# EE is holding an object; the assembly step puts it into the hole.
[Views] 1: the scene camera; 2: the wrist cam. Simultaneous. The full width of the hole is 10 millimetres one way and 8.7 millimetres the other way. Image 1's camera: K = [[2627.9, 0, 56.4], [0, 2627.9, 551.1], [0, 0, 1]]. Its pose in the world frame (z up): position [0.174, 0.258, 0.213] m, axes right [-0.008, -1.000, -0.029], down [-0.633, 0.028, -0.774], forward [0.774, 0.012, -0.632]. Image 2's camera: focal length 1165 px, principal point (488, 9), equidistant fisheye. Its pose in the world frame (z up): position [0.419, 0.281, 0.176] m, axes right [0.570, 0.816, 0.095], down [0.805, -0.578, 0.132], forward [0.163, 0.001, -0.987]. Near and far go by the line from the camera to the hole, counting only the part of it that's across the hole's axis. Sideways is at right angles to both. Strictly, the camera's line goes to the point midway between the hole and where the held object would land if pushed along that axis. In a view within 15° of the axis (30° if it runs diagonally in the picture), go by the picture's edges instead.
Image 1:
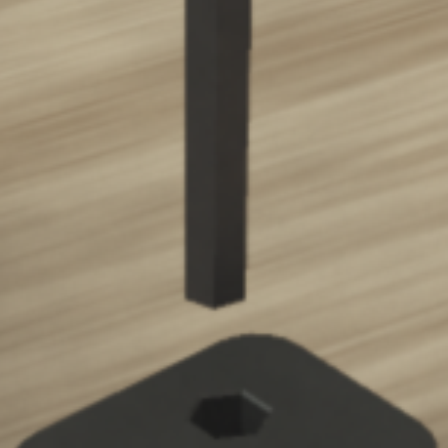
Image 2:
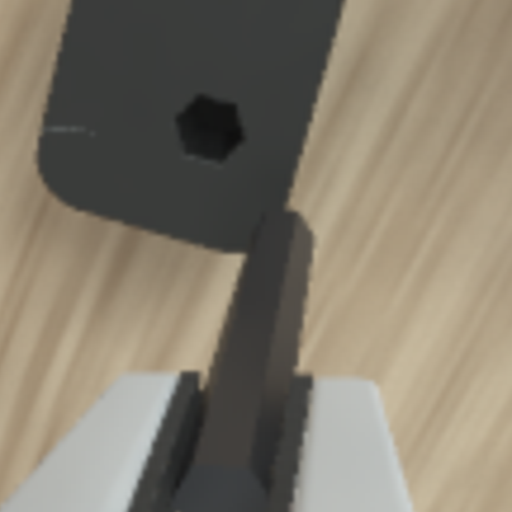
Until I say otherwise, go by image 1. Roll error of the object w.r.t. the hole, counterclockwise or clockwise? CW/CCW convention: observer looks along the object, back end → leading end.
Counterclockwise
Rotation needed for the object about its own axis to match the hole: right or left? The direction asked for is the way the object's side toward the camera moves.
Left
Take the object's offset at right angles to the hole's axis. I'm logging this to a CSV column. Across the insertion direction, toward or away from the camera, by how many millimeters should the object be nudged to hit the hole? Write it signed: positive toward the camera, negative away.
16.7
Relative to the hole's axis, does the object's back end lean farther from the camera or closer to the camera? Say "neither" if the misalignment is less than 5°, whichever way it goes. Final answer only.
neither
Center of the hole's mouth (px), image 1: (229, 414)
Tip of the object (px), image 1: (215, 290)
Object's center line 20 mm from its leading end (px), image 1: (217, 153)
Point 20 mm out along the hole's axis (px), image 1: (231, 277)
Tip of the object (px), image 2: (282, 237)
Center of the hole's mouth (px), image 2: (209, 130)
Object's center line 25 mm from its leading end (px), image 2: (266, 306)
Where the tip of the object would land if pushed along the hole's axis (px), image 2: (286, 220)
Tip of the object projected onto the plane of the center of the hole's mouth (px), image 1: (215, 336)
